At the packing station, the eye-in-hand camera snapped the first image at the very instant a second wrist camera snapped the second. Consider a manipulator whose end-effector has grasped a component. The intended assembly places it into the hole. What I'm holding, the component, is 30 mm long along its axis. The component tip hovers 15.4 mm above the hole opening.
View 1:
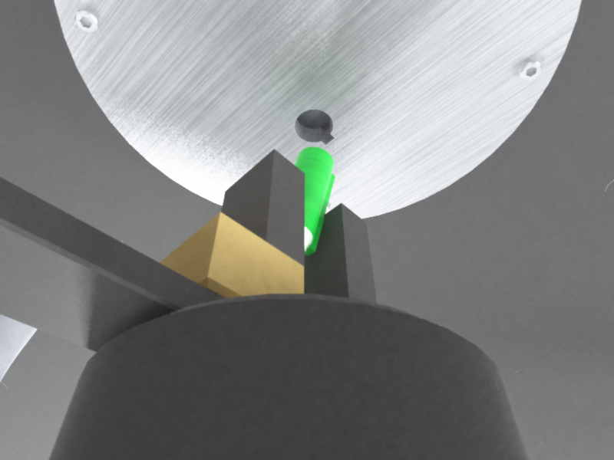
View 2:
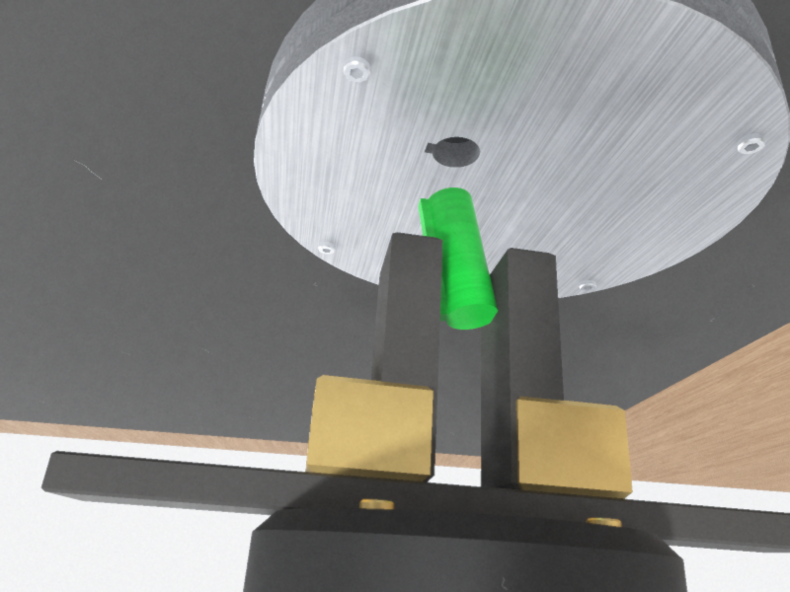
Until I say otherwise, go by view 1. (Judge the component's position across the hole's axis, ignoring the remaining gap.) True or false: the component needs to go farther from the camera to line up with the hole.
False
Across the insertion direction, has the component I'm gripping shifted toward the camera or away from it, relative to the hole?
It has shifted away from the camera.
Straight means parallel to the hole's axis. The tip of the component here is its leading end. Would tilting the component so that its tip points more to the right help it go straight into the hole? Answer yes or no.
no
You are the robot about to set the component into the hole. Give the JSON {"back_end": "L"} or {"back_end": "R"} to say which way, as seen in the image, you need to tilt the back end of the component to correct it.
{"back_end": "R"}
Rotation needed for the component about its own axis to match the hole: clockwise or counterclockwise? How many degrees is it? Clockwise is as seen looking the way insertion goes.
1.5° clockwise
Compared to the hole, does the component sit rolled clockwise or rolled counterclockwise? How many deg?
1.5° counterclockwise
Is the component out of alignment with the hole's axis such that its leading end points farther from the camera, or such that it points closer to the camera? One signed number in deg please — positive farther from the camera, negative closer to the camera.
0.8
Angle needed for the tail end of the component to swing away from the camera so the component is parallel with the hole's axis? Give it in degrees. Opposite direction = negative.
0.8
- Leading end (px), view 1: (315, 162)
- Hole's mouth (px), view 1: (313, 126)
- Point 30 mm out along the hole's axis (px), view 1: (314, 190)
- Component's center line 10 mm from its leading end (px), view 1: (308, 184)
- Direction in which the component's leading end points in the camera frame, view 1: [0.21, -0.69, 0.69]
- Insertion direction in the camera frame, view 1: [0.00, -0.71, 0.70]
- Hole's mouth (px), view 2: (456, 152)
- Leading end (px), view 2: (449, 203)
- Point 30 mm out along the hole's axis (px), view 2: (453, 262)
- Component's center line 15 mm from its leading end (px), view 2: (459, 256)
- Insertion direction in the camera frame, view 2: [0.06, -0.91, 0.42]
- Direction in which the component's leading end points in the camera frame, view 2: [-0.11, -0.85, 0.51]
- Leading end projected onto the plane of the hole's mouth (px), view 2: (450, 148)
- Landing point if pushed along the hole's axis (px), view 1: (314, 131)
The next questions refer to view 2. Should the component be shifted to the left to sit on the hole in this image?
No
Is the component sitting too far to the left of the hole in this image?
Yes
